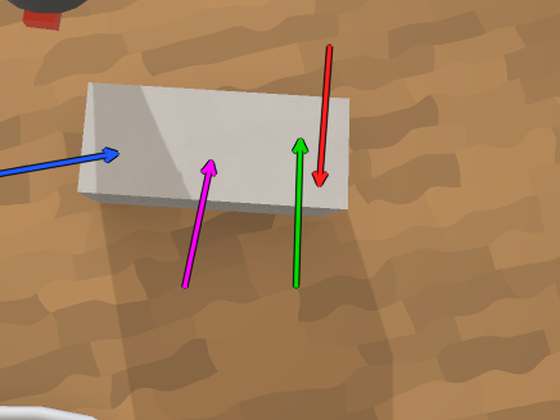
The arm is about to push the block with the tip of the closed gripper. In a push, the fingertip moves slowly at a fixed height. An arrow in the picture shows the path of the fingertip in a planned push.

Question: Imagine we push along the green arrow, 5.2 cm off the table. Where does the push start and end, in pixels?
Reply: From (296, 286) to (300, 140)

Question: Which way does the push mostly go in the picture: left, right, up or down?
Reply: up

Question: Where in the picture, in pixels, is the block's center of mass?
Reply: (213, 155)

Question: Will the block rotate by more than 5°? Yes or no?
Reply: Yes
